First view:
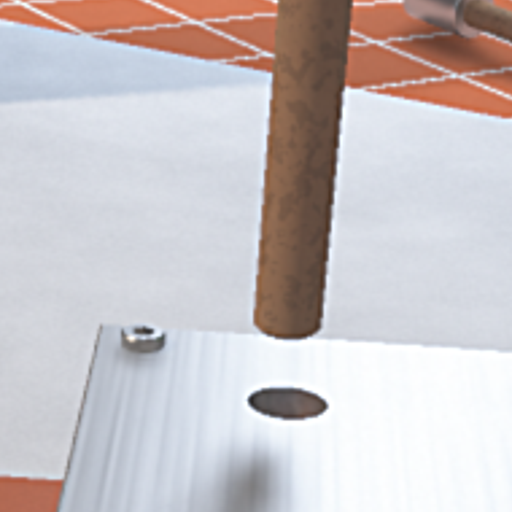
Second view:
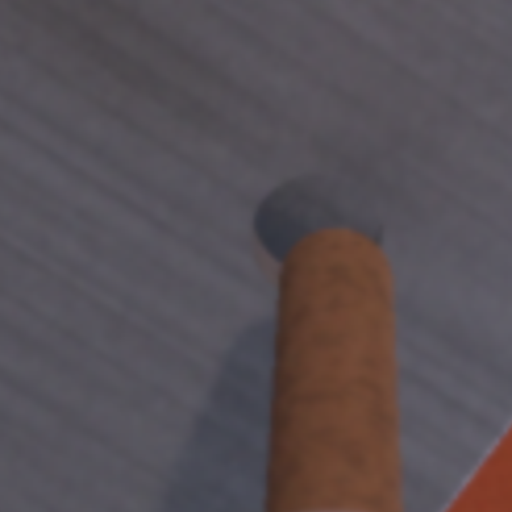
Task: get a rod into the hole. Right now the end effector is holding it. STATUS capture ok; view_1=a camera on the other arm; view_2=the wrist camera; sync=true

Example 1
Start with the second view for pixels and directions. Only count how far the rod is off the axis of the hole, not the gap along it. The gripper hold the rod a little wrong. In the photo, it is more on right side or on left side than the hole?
Right side
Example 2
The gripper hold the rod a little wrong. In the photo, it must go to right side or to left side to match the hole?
Left side
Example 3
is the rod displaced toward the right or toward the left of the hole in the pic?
toward the right
